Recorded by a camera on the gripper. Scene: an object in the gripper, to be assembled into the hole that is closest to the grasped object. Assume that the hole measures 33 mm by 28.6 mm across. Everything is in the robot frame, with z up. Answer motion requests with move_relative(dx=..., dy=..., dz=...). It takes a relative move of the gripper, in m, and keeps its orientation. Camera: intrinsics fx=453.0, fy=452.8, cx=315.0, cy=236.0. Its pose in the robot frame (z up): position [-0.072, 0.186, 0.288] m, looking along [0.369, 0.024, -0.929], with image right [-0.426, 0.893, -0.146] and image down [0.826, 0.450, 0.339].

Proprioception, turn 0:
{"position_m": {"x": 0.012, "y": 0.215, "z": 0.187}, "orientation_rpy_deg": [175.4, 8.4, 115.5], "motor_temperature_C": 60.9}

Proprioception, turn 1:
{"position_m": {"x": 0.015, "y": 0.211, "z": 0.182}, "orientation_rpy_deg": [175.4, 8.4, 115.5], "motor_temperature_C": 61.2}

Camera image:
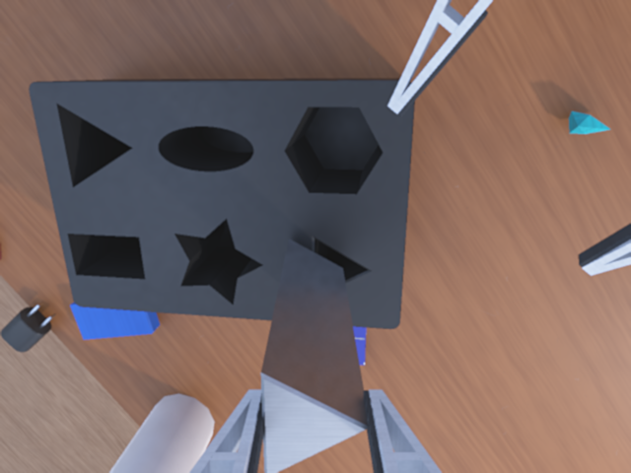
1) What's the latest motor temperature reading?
61.2 C
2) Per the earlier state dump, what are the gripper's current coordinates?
{"x": 0.015, "y": 0.211, "z": 0.182}
